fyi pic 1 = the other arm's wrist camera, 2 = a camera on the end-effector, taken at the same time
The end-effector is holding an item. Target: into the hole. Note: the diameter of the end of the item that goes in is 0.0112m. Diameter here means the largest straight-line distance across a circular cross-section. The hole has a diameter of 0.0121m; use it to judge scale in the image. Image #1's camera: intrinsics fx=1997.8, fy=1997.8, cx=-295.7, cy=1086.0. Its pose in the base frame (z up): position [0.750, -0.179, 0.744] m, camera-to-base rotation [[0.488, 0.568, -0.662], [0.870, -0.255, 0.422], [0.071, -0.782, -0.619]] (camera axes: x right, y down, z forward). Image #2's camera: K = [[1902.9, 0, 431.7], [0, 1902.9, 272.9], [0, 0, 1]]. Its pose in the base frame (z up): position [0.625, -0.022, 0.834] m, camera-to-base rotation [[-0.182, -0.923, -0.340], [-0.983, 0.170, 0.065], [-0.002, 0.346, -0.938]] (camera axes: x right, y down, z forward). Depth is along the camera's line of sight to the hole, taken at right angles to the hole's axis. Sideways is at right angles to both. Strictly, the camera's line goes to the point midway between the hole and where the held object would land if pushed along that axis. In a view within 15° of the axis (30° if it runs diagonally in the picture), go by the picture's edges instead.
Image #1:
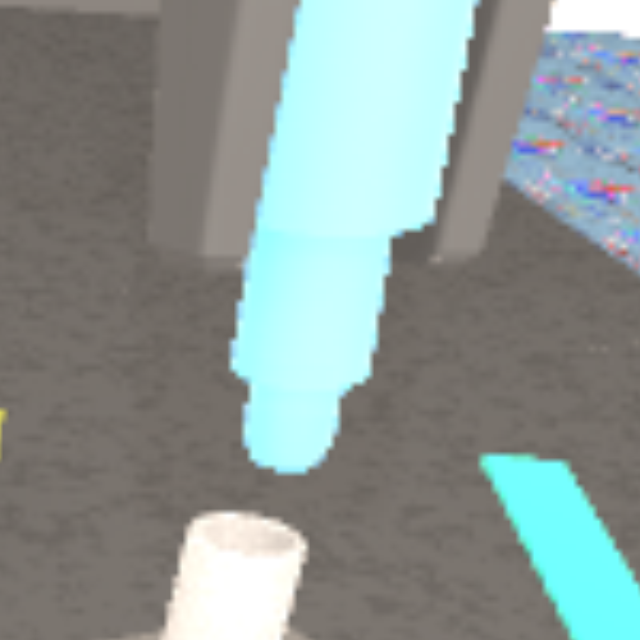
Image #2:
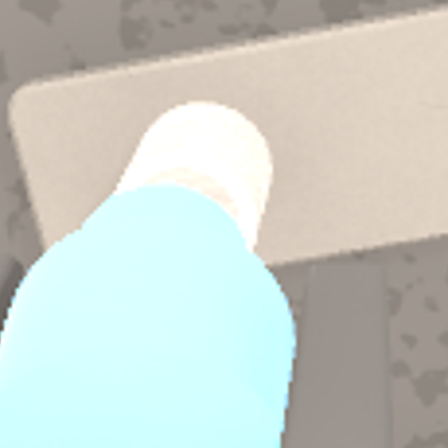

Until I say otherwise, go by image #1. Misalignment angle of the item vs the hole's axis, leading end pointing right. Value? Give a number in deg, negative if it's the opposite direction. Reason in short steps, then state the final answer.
Leading end at [284, 457]
50 mm back along its center line: [356, 26]
If it were straight, that would be at [395, 27]
The difference has a component of 38.3 px left
At about 9.03 px/mm, that's 38.3 / 9.03 = 4.2 mm
Its rear end leans asin(4.2 / 50) = 5° that way, so its leading end points right
Answer: 5
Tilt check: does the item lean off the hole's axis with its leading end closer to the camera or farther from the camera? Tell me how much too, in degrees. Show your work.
If it were straight, the item would be seen about 71° from end-on
It's seen about 70° from end-on
Its rear end leans 71 - 70 = 1° closer to the camera, so its leading end points farther from the camera
Answer: Farther, 1°
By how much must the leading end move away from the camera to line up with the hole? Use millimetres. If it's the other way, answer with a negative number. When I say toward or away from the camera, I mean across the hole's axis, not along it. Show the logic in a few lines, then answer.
Image #1: leading end at [284, 457], hole at [247, 535]
Image #2: leading end at [167, 225], hole at [183, 223]
Let g be the gap along the axis, d the offset away from image #1's camera, and s the offset to the right in image #1
s ≈ 2.2 mm
In image #1 it looks 10.2 mm out along the axis: 0.93 g + 0.36 d = 10.2
In image #2 it looks 0.8 mm out along the axis: 0.34 g + 0.91 d - 0.23 s = 0.8
Solving: g = 12.2 mm, d = -3.1 mm
Answer: 3.1
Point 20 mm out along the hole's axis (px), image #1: [285, 386]
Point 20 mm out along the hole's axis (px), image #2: [157, 289]
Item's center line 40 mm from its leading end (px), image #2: [145, 397]
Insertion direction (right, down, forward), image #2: [0.00, -0.35, 0.94]
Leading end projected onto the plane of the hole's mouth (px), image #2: [183, 188]
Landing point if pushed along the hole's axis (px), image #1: [261, 546]
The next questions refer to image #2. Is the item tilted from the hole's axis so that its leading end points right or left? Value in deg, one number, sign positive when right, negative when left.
-5
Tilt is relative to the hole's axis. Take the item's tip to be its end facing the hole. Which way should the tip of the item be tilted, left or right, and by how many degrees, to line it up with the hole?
Right, 5 degrees
